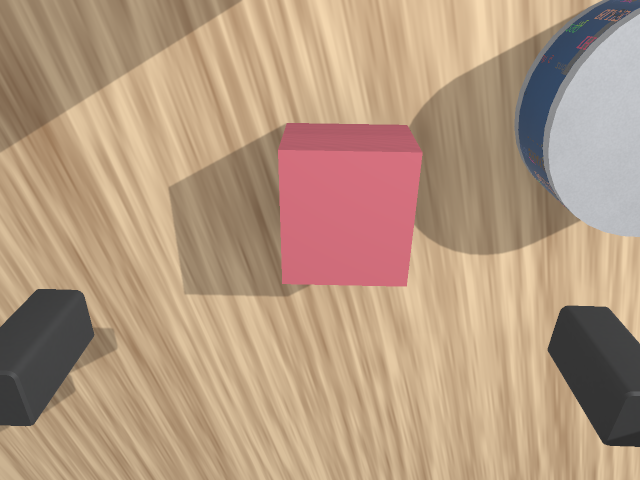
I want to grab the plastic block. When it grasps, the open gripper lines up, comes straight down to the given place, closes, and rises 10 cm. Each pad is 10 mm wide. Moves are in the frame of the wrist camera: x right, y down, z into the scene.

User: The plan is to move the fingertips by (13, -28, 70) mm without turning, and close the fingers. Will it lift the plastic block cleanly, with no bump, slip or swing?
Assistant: No.
